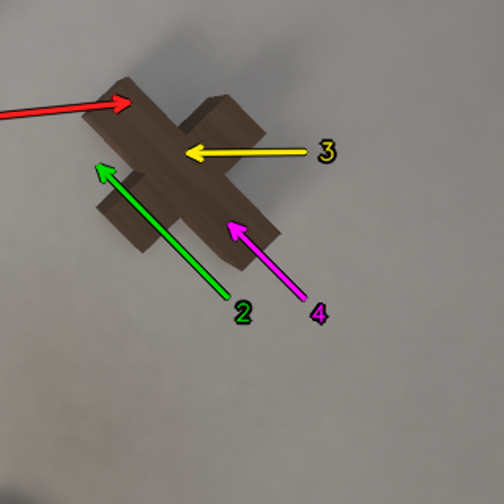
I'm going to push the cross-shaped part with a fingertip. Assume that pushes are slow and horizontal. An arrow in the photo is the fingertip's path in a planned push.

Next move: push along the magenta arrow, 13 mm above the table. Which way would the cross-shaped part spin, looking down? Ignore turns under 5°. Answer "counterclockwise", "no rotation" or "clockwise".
no rotation
